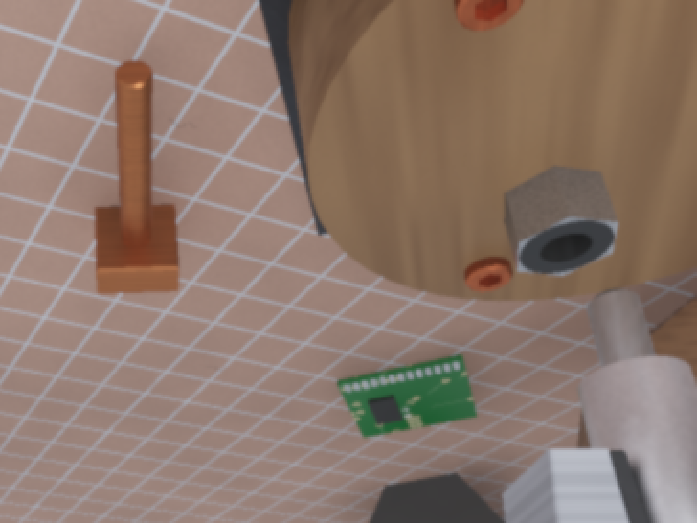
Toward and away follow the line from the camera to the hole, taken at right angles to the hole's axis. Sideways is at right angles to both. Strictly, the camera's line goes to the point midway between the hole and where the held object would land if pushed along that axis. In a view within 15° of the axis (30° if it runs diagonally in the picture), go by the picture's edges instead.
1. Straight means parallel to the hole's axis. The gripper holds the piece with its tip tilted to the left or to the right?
The tip is tilted to the right.

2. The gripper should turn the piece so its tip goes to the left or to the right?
So the tip goes to the left.

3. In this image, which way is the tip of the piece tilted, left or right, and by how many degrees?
Right, 2 degrees

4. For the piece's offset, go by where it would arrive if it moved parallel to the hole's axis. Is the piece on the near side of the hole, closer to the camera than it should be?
Yes

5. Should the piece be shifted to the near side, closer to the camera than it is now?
No

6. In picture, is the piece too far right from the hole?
Yes

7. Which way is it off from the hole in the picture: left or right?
Right
